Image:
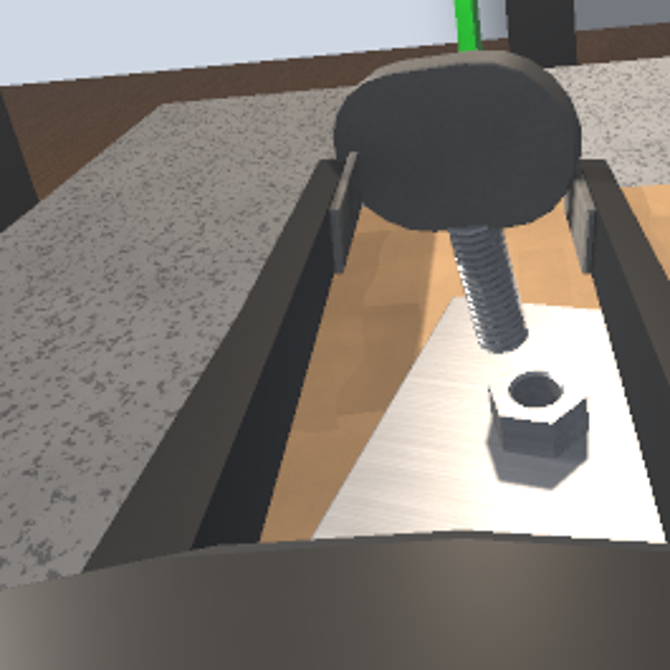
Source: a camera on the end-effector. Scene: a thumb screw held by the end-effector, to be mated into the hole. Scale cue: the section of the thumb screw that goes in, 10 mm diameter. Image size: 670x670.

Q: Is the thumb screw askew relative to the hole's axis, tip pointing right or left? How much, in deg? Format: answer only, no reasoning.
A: right, 7°
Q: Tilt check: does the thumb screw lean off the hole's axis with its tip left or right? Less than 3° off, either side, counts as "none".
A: right
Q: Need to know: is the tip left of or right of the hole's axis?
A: left
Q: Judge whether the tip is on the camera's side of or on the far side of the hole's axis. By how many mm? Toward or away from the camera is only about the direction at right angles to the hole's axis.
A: camera's side, 16 mm
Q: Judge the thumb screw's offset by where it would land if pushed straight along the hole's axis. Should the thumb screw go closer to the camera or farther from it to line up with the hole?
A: Farther
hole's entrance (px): (536, 388)
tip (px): (503, 338)
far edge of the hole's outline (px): (534, 372)
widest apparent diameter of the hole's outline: 49 px
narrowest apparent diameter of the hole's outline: 33 px
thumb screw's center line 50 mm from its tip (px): (439, 91)
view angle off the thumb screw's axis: 54°
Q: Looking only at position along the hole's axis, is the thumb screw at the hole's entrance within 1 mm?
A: no
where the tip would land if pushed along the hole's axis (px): (514, 442)
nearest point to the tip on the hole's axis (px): (527, 290)
